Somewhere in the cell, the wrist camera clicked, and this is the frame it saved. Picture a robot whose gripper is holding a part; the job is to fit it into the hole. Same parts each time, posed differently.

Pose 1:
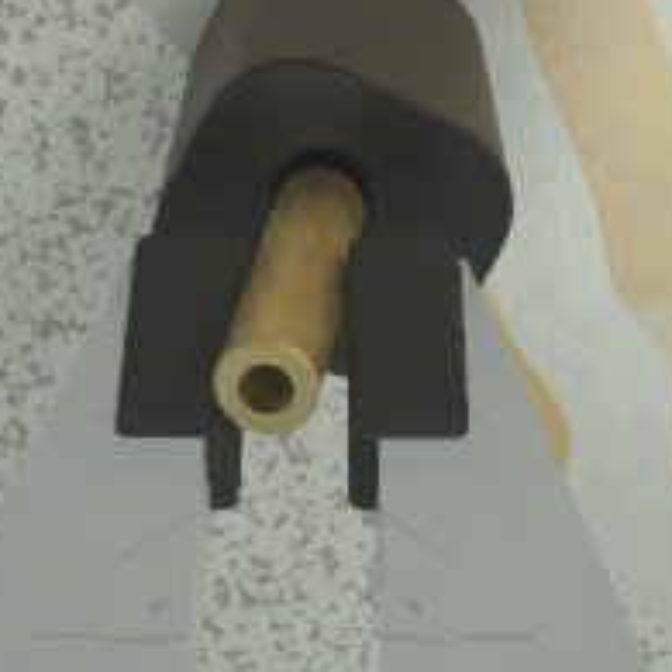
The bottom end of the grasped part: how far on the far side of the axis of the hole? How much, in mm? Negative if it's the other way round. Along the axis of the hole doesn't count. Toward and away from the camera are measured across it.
0.0
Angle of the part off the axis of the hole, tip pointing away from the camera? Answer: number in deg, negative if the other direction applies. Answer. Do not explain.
-1
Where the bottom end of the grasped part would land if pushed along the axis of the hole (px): (320, 199)
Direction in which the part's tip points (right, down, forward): [0.10, -0.40, 0.91]

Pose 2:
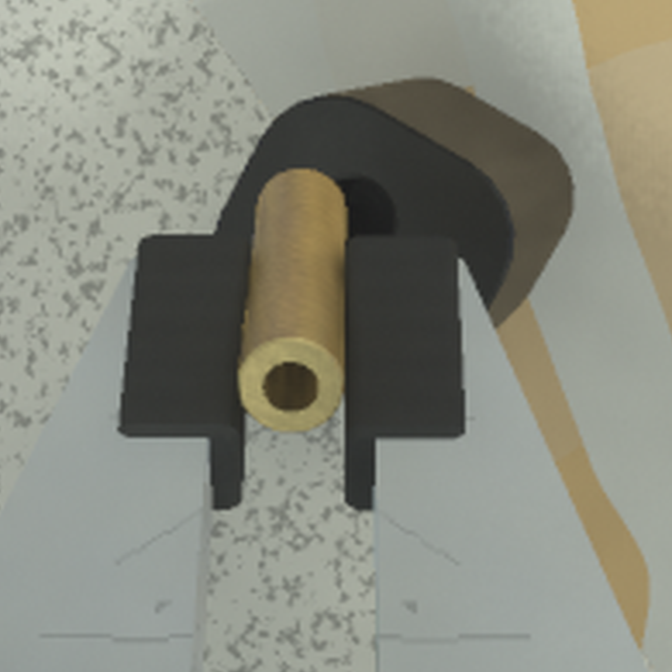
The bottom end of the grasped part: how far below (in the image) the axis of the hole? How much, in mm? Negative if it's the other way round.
-3.7
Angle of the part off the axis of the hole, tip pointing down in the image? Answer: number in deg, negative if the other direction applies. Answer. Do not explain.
-16
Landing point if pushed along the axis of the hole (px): (382, 178)
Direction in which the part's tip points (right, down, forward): [0.00, -0.39, 0.92]
